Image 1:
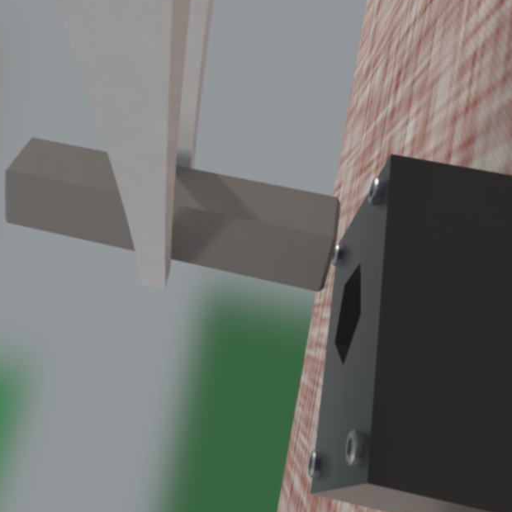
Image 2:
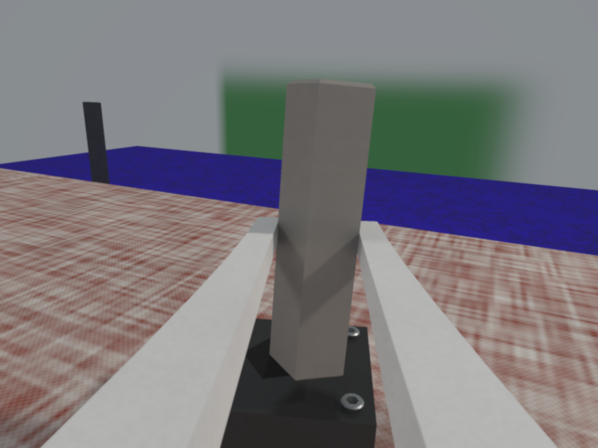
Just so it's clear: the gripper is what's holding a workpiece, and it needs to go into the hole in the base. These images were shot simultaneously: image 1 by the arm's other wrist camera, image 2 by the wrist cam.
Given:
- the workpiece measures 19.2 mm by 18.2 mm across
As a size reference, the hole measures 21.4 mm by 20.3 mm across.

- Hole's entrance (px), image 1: [348, 313]
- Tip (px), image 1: [330, 247]
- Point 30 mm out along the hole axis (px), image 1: [207, 284]
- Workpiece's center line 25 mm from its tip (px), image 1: [208, 221]
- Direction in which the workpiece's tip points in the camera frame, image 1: [0.97, 0.21, -0.16]
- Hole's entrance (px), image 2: [281, 355]
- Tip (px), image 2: [309, 361]
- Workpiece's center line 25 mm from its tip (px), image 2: [317, 267]
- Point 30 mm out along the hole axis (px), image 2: [283, 257]
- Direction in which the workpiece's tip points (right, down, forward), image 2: [-0.07, 0.97, 0.25]
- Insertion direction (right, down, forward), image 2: [-0.03, 0.95, 0.30]
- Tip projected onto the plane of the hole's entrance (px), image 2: [308, 385]
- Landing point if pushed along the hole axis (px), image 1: [367, 254]
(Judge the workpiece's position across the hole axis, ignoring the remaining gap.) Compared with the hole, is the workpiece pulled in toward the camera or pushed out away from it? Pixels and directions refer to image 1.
Pulled in
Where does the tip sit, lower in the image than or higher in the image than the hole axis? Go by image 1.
Higher
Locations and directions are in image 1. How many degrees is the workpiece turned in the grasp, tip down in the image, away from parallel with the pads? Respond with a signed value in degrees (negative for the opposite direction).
+2.5
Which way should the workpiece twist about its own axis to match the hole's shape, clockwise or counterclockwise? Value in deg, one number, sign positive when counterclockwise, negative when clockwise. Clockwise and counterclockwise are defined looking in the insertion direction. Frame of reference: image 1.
-2.8
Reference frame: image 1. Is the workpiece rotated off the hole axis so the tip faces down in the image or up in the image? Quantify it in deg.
1.1° down
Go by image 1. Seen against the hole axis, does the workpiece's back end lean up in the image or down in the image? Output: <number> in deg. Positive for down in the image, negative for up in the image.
-1.1
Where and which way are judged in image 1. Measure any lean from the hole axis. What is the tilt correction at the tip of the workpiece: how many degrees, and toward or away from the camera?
3.6° away from the camera
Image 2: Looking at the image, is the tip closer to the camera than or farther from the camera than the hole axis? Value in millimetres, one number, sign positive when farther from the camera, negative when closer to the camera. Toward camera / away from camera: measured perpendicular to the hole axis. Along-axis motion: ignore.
-12.4
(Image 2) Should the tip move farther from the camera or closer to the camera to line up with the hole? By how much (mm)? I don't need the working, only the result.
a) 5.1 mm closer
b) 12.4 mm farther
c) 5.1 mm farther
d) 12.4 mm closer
b
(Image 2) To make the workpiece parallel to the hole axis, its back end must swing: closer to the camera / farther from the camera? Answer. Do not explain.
Closer
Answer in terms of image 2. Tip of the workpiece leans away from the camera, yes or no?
No
